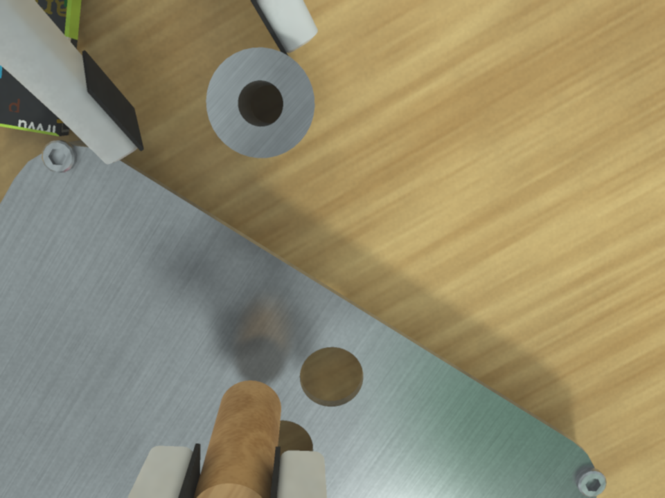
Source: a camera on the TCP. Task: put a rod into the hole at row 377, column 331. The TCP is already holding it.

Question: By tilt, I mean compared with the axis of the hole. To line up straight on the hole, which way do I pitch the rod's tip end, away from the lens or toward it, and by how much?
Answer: Away from the lens, 2.7°
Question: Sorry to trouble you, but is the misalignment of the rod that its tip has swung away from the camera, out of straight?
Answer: No
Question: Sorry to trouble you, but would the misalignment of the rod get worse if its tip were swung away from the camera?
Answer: No
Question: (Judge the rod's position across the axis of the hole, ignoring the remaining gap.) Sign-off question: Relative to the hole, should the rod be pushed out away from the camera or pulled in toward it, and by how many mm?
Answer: In toward the camera, 2.0 mm
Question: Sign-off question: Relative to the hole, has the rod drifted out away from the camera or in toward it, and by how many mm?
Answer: Out away from the camera, 2.0 mm
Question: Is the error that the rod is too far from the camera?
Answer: Yes
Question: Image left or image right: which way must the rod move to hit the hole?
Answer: Image right
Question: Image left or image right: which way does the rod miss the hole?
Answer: Image left
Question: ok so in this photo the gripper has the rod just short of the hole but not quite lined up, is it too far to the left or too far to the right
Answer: too far to the left
